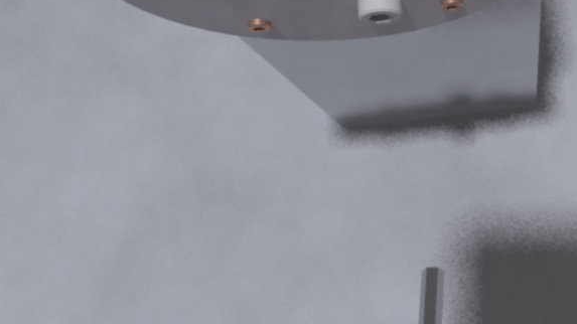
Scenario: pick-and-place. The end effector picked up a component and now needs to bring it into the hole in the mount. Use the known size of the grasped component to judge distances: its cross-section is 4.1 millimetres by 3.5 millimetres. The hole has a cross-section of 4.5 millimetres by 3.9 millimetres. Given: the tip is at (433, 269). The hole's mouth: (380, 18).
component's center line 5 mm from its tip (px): (431, 298)
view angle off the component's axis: 73°
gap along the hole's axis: 42.0 mm
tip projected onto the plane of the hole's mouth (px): (416, 46)

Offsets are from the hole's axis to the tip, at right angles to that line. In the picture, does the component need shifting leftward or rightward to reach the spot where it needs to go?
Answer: It needs shifting leftward.

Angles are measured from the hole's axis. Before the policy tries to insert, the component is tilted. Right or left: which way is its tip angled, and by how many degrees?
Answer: Right, 8 degrees

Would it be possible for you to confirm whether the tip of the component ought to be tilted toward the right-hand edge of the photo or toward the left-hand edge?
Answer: It ought to be tilted toward the left-hand edge.

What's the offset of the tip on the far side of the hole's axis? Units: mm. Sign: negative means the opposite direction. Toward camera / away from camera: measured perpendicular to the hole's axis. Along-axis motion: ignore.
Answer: +16.6

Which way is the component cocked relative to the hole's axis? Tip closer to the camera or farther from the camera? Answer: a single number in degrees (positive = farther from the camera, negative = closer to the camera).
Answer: +15
